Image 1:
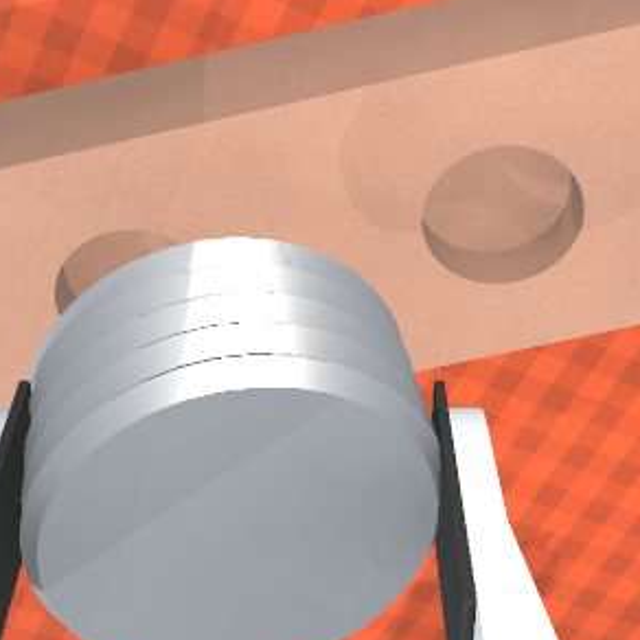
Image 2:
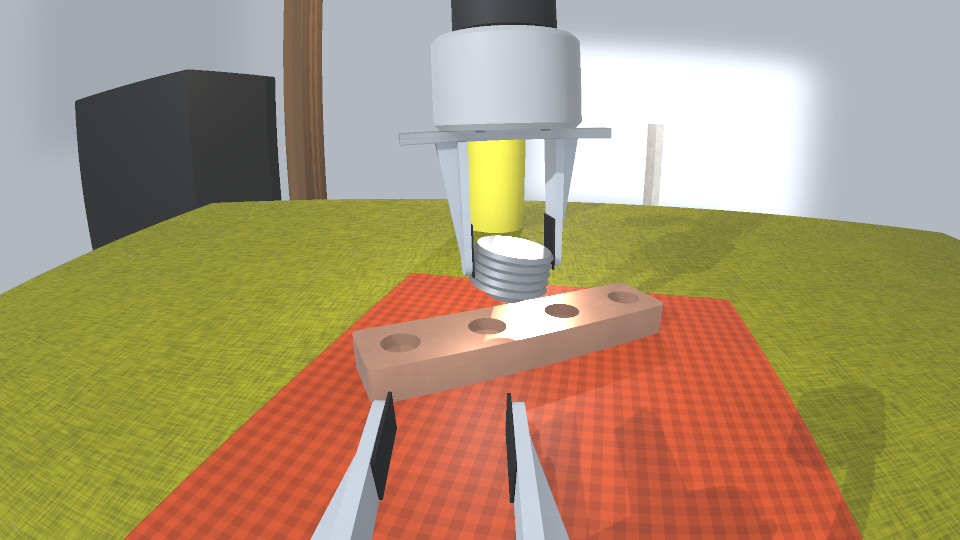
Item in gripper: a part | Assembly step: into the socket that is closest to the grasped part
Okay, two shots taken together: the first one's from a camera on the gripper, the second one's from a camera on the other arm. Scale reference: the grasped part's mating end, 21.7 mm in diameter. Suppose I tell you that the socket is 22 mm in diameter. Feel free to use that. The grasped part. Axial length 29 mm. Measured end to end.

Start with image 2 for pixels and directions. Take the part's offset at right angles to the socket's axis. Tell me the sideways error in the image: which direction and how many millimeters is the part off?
Right, 10.3 mm
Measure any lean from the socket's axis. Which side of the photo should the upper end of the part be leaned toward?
The left.
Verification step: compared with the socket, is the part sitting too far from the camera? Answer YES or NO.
YES
